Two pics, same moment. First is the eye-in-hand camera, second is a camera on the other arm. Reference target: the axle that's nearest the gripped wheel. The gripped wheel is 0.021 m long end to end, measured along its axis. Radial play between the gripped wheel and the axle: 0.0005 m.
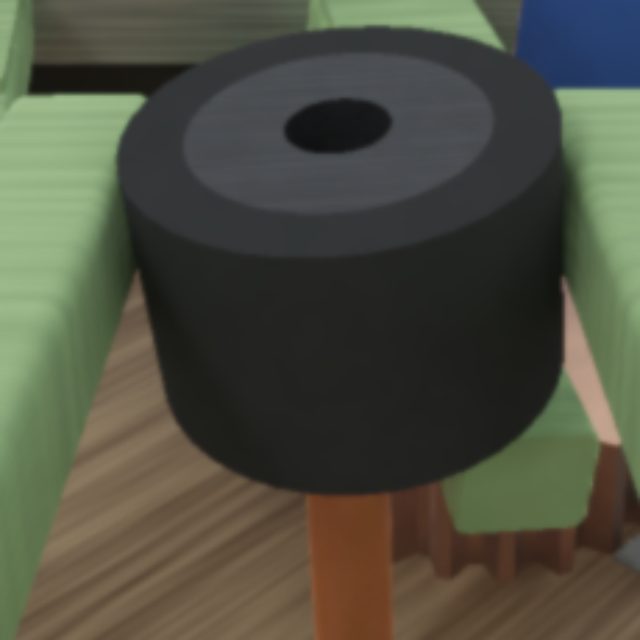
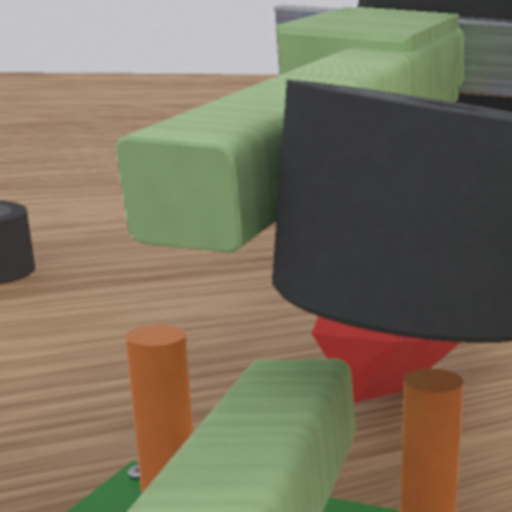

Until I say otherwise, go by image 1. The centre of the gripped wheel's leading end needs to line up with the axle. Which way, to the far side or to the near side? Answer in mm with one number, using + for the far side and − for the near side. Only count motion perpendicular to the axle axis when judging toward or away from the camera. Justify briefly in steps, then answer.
Image 1: lower end at [363, 354], axle at [346, 466]
Image 2: lower end at [419, 302], axle at [433, 380]
Let g be the gap along the axis, d the offset away from image 1's camera, and s the offset to the right in image 1
s ≈ 1.7 mm
In image 1 it looks 8.6 mm out along the axis: 0.79 g + 0.61 d - 0.01 s = 8.6
In image 2 it looks 8.5 mm out along the axis: 0.91 g - 0.4 d + 0.08 s = 8.5
Solving: g = 9.8 mm, d = 1.4 mm
So: -1.4

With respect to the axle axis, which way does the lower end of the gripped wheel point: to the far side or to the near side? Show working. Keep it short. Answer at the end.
If it were straight, the gripped wheel would be seen about 57° from end-on
It's seen about 50° from end-on
Its back end leans 57 - 50 = 7° to the near side, so its lower end points to the far side
So: Far side
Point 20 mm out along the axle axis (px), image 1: [336, 251]
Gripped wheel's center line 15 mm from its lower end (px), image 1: [345, 197]
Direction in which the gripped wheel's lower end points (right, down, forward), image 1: [0.09, 0.85, 0.52]
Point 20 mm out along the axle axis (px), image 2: [441, 210]
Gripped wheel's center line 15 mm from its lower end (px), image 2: [436, 165]
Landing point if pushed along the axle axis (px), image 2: [416, 383]
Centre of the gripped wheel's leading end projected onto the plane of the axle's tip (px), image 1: [367, 454]

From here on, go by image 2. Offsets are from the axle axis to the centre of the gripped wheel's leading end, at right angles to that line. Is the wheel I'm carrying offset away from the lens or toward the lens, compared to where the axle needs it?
It's offset toward the lens.

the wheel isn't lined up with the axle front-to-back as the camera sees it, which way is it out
forward, toward the camera
